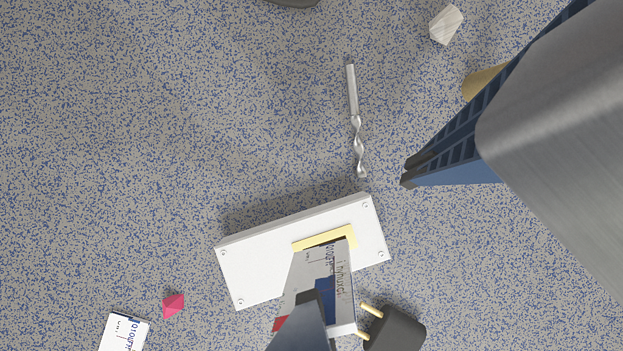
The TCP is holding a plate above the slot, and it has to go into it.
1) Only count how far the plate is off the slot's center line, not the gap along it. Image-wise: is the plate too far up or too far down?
Too far up

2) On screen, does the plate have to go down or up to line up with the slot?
Down

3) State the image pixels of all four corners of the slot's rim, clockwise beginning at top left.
(302, 249), (345, 235), (347, 241), (304, 255)

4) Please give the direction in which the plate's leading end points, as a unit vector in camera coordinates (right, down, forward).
[0.08, -0.22, 0.97]

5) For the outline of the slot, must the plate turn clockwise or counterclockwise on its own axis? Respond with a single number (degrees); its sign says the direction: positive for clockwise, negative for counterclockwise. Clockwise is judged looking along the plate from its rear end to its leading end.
-1

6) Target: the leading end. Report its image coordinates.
(321, 248)

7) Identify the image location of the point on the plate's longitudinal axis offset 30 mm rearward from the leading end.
(318, 282)

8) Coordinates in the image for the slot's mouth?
(325, 245)

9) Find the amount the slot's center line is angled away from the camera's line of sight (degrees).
16°

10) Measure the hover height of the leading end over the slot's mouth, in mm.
38.9 mm

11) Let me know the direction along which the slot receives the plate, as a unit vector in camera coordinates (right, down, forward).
[-0.03, -0.04, 1.00]

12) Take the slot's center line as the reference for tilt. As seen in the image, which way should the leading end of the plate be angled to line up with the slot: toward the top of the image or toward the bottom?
bottom

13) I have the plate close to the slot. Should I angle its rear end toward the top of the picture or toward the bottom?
Top

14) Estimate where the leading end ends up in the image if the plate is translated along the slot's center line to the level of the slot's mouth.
(317, 231)

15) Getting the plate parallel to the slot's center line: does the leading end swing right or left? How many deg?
Left, 6°

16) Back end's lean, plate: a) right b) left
b
